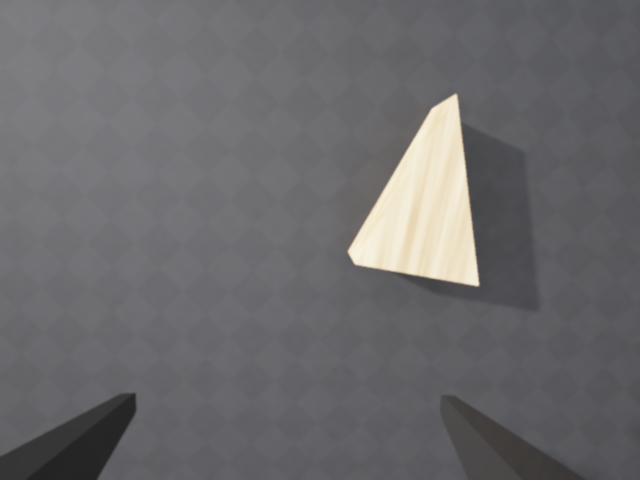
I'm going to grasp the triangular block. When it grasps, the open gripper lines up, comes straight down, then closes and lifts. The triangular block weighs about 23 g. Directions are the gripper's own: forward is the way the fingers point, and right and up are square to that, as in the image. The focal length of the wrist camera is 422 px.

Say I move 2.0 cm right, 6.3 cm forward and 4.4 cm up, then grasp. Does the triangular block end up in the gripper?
No

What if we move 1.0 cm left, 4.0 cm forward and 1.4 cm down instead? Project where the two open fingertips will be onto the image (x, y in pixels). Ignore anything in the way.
[155, 381] and [369, 382]
